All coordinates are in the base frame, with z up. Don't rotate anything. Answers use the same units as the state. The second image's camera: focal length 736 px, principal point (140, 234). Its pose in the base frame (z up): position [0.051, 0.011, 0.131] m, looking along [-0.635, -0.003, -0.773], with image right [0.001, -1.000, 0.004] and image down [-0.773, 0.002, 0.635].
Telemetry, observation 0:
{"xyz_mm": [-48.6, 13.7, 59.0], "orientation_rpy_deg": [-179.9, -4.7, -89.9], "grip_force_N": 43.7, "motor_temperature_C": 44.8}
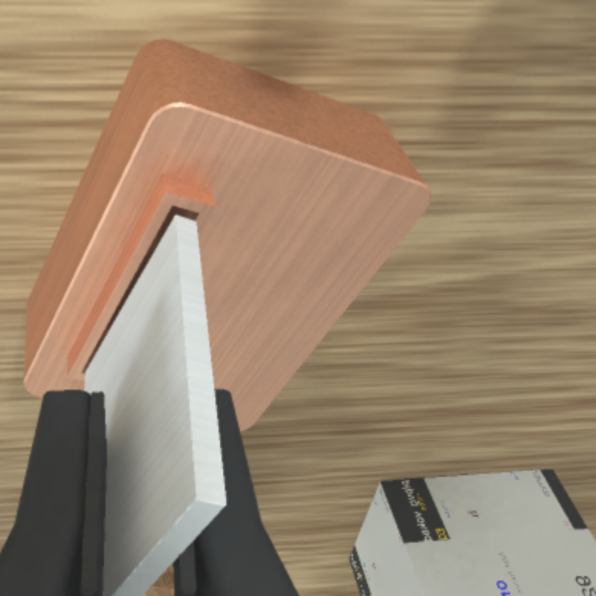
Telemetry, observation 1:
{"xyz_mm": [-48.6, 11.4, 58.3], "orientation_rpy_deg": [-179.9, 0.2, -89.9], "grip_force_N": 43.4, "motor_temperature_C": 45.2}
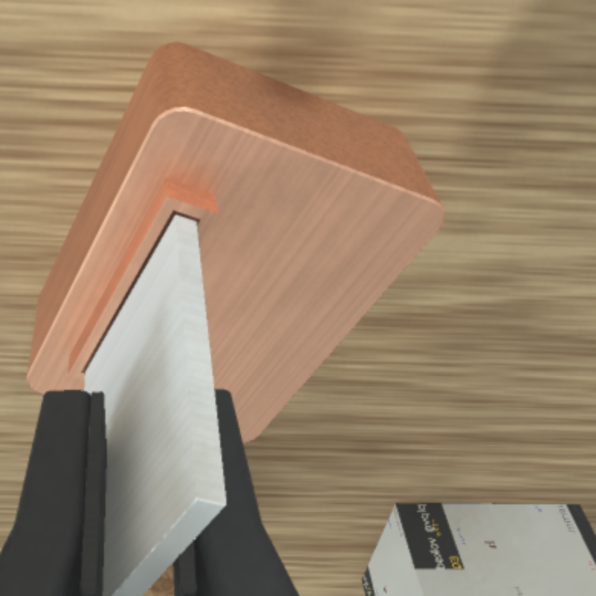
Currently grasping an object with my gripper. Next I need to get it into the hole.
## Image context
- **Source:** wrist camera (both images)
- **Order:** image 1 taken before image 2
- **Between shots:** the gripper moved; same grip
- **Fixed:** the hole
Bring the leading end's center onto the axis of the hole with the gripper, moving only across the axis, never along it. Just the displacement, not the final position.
[-0.2, 0.1, 0.0]
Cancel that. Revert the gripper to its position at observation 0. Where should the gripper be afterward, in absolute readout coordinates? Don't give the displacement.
[-48.6, 13.7, 59.0]
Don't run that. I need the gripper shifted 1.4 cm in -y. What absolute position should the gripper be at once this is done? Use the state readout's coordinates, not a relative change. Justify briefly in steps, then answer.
Now at [-48.6, 11.4, 58.3]
Move by [0.0, -14.0, 0.0]
x: -48.6 + 0.0 = -48.6
y: 11.4 - 14.0 = -2.6
z: 58.3 + 0.0 = 58.3
So: [-48.6, -2.6, 58.3]
